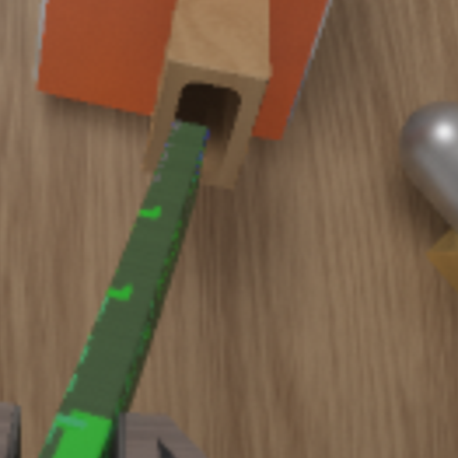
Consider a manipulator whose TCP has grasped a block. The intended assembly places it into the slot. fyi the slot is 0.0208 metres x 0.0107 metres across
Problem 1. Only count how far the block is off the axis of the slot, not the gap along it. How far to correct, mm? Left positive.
-2 mm
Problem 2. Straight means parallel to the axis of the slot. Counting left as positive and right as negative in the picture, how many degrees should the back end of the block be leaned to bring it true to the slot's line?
-6°
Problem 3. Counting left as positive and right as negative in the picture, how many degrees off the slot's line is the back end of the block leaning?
6°
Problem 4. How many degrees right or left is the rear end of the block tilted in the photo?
6° left.
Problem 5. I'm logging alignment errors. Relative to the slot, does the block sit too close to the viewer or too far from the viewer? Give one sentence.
It sits too far from the viewer.
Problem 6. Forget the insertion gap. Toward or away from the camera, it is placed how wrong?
Too far away from the camera
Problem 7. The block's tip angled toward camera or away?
away
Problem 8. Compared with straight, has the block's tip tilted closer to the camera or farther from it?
Farther from the camera.
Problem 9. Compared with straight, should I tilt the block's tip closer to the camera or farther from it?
Closer to the camera.
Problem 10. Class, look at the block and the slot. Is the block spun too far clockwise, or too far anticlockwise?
anticlockwise
